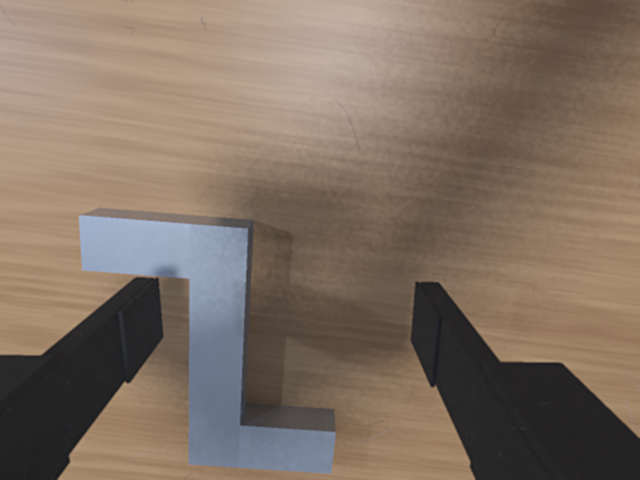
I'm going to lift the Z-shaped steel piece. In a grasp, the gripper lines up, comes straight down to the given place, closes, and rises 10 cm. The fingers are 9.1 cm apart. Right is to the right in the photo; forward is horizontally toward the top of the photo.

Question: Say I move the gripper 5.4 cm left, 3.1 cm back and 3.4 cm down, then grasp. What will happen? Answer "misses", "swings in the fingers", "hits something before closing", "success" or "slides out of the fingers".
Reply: success

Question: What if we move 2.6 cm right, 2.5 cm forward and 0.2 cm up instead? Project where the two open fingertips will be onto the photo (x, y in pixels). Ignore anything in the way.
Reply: (229, 242) and (493, 246)

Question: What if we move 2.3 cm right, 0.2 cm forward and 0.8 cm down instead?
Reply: (230, 294) and (469, 298)

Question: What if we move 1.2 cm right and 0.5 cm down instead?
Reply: (199, 302) and (442, 305)
